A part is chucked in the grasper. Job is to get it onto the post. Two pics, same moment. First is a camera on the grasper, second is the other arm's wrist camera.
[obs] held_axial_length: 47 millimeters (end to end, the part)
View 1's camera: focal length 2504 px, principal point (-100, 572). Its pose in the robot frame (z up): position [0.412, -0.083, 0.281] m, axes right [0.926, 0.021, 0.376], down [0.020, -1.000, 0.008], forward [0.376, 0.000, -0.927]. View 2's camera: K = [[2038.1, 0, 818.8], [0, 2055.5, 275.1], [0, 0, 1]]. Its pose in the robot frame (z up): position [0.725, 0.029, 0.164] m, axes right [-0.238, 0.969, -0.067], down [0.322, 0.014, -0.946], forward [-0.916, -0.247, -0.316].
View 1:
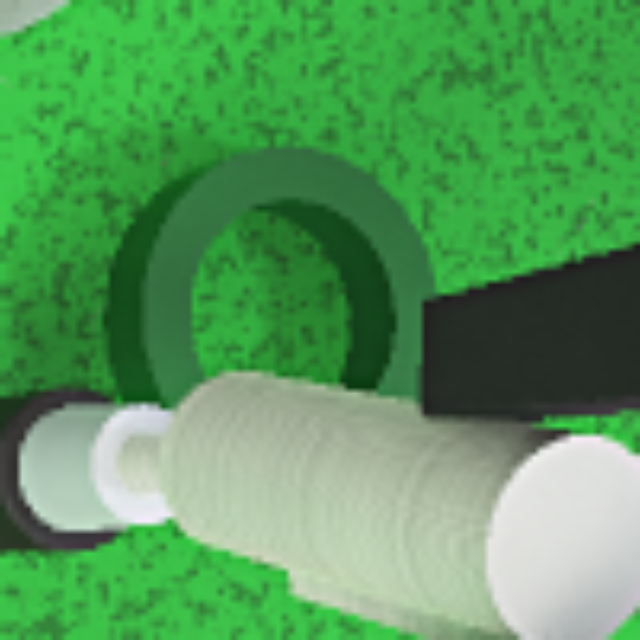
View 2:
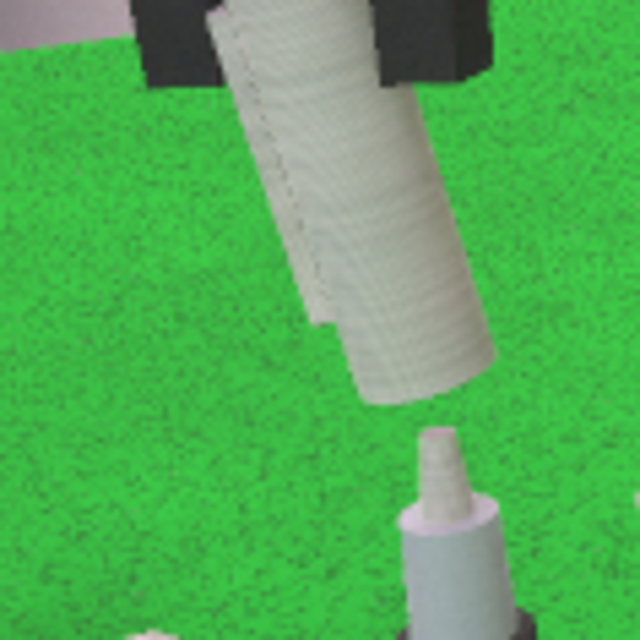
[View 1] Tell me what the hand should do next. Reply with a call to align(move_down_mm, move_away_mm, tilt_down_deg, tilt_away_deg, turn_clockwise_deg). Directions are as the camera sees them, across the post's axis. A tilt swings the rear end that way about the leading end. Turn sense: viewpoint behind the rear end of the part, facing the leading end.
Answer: align(-0.1, 0.0, -10, -2, 0)
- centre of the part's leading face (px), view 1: (234, 459)
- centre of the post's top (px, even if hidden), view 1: (196, 461)
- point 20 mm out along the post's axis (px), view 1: (310, 453)
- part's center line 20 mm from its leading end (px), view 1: (362, 491)
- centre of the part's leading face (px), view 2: (429, 375)
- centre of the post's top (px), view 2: (437, 432)
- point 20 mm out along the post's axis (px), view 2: (415, 267)
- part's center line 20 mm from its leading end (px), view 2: (376, 212)
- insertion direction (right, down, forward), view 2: [0.07, 0.95, 0.32]
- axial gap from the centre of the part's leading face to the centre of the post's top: 7.0 mm
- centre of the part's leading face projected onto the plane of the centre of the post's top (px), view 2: (437, 432)
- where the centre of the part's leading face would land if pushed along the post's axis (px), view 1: (196, 462)
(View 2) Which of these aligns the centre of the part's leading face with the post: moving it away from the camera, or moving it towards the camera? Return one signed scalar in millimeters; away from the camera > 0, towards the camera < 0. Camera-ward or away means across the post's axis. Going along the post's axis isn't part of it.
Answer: -0.1
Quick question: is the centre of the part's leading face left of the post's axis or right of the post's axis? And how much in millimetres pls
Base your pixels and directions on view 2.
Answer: 0.1 mm left
